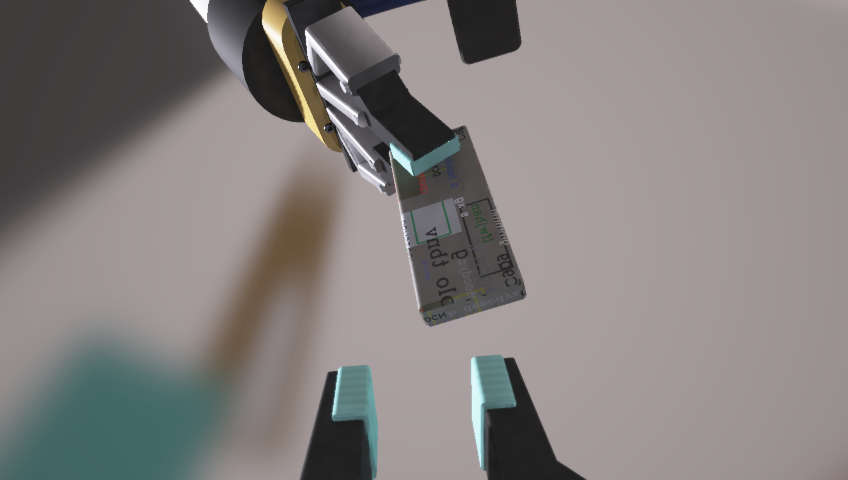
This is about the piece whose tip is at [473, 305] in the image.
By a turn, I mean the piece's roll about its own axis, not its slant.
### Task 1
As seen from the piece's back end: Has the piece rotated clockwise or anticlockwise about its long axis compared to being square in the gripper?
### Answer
clockwise

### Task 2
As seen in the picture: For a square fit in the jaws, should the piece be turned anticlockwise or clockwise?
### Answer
clockwise
